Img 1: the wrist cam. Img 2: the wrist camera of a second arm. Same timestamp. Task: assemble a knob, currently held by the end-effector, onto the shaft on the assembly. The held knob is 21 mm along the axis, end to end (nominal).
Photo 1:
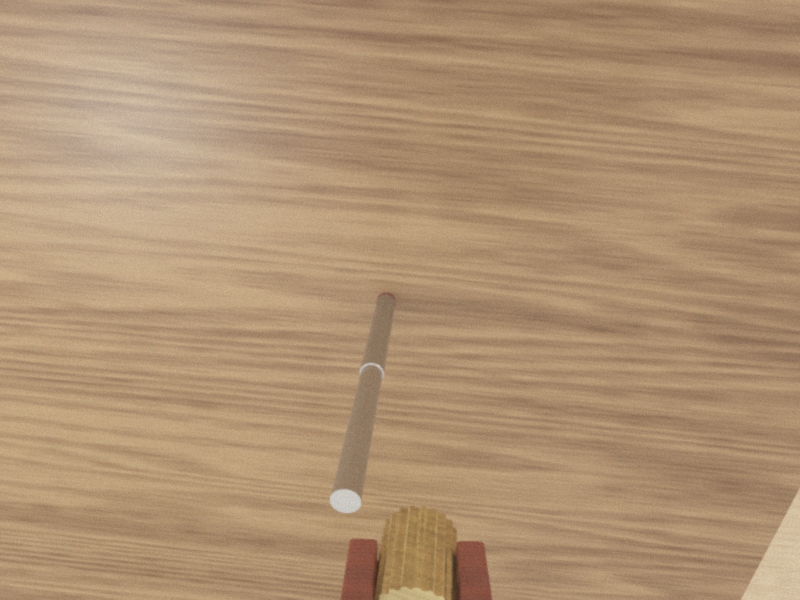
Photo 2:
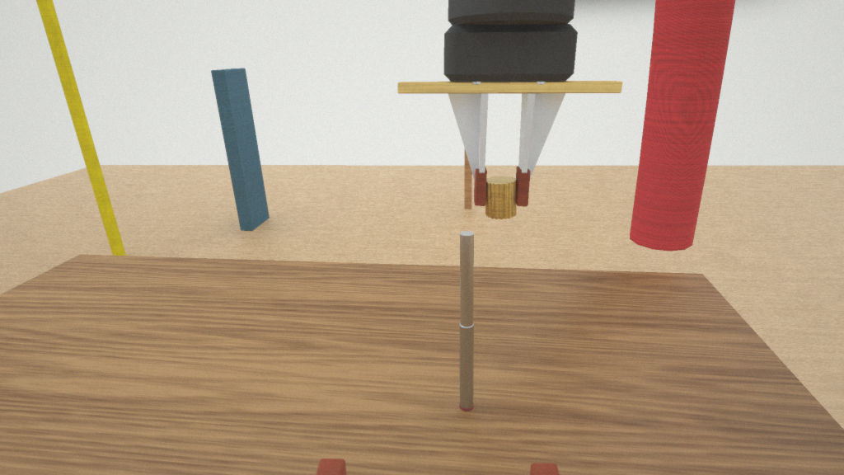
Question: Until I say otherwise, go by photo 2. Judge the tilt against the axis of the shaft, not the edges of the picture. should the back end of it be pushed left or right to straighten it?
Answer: right
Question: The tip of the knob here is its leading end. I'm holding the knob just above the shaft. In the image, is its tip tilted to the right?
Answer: Yes
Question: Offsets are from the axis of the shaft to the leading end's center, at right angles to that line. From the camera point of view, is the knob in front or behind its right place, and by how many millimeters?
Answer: Behind, 3.7 mm
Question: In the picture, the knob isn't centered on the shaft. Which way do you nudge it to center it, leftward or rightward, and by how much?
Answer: Leftward, 20.3 mm
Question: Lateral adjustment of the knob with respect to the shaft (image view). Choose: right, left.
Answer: Left
